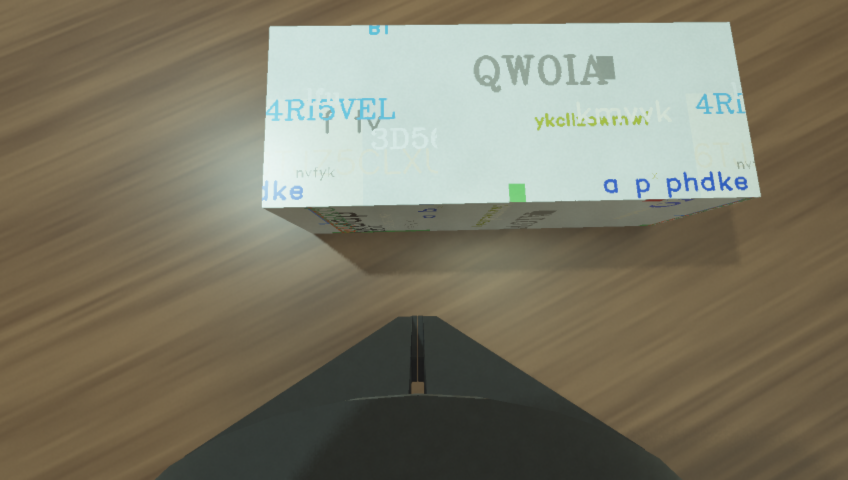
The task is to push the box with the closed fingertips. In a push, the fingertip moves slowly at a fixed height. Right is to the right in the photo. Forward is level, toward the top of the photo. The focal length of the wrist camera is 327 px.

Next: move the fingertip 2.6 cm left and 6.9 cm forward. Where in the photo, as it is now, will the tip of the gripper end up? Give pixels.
[345, 126]

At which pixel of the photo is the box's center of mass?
[492, 142]

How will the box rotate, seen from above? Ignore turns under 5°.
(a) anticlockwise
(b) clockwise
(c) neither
b

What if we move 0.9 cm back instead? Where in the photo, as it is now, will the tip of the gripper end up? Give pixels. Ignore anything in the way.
[417, 355]

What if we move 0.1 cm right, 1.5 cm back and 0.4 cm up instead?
[420, 377]

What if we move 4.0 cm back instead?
[417, 459]

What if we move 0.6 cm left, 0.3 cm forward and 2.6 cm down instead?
[403, 310]

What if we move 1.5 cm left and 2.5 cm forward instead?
[372, 249]
